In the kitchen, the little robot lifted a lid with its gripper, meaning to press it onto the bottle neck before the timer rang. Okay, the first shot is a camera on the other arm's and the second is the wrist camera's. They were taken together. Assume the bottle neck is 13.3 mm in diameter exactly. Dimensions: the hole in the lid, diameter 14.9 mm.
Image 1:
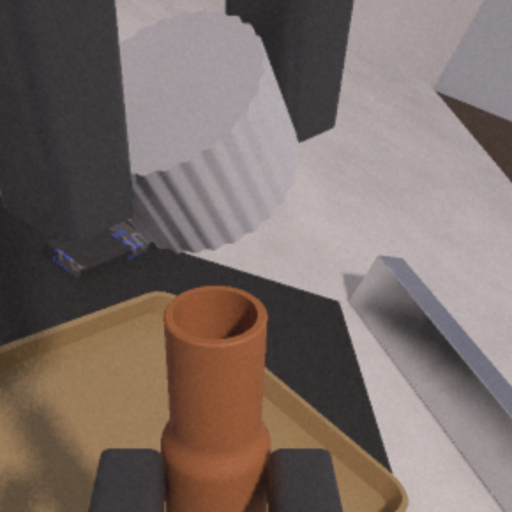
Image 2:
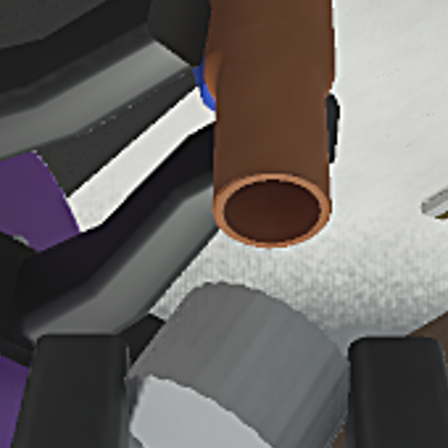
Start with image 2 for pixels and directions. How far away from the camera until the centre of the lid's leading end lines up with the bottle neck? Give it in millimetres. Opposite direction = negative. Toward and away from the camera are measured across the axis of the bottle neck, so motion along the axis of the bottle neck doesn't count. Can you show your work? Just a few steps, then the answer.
Image 2: leading end at (268, 353), bottle neck at (272, 212)
Image 1: leading end at (210, 175), bottle neck at (215, 313)
Let g be the gap along the axis, d the offset away from image 2's camera, and s the offset to the right in image 2
s ≈ -0.6 mm
In image 2 it looks 14.2 mm out along the axis: 0.76 g + 0.65 d = 14.2
In image 1 it looks 15.1 mm out along the axis: 0.82 g - 0.4 d + 0.42 s = 15.1
Solving: g = 18.7 mm, d = 0.0 mm
=> 0.0

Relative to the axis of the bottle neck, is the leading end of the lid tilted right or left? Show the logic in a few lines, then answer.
Leading end at (268, 353)
10 mm back along its center line: (217, 428)
If it were straight, that would be at (269, 440)
The difference has a component of 52.3 px left
At about 10.41 px/mm, that's 52.3 / 10.41 = 5.0 mm
Its rear end leans asin(5.0 / 10) = 30° that way, so its leading end points right
=> right
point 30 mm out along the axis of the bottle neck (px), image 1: (214, 67)
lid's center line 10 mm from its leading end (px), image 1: (174, 109)
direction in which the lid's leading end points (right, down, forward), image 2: [0.52, -0.69, 0.51]
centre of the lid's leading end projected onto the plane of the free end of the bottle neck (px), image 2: (266, 212)
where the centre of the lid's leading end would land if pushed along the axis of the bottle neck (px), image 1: (211, 315)

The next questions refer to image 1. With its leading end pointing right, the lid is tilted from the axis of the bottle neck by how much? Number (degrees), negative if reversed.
21

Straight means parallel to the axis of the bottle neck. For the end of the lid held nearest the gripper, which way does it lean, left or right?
left
